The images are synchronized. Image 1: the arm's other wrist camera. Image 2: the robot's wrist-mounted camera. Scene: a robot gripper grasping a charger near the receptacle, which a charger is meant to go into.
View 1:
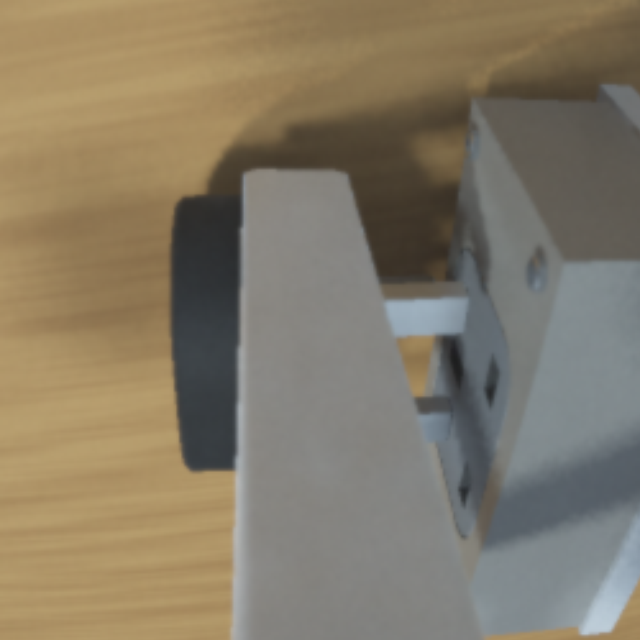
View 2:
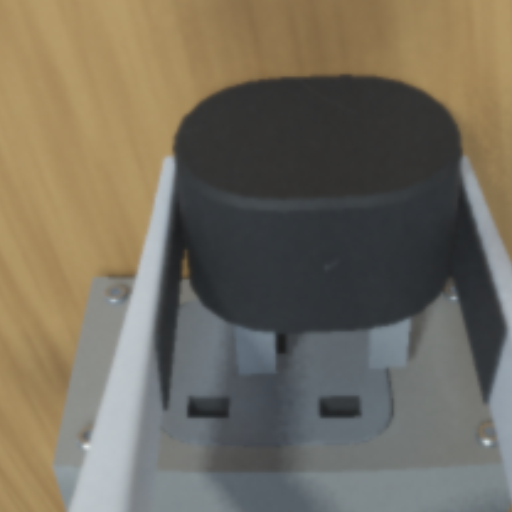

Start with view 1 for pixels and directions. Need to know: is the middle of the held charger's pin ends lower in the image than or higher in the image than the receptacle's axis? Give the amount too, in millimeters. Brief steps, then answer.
Leading end at [446, 326], receptacle at [465, 394]
Gap along the axis ≈ 3.2 mm
Pushed straight in, it lands at [465, 326]
Its miss has a component of 67.8 px up in the image
Scale that way ≈ 6.3 px/mm
Offset = 67.8 / 6.3 = 10.8 mm
Answer: 10.8 mm higher

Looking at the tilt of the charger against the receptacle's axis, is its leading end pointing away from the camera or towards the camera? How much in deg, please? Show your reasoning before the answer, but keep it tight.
If it were straight, the charger would be seen about 76° from end-on
It's seen about 78° from end-on
Its back end leans 78 - 76 = 2° away from the camera, so its leading end points towards the camera
Answer: 2 degrees towards
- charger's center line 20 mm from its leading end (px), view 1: [320, 332]
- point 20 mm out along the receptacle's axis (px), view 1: [340, 396]
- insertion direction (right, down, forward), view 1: [1.00, 0.01, 0.01]
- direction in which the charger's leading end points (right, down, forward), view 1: [1.00, -0.03, -0.02]
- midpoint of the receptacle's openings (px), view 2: [273, 366]
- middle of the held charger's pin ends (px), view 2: [319, 325]
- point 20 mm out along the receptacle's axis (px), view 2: [274, 283]
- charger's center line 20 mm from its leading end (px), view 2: [318, 240]
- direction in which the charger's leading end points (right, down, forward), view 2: [0.05, 0.87, 0.48]
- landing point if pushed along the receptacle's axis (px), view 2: [318, 337]

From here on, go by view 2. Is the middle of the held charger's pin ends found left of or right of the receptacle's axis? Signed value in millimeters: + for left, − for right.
-7.8

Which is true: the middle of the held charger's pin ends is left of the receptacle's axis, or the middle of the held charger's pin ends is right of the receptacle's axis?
right
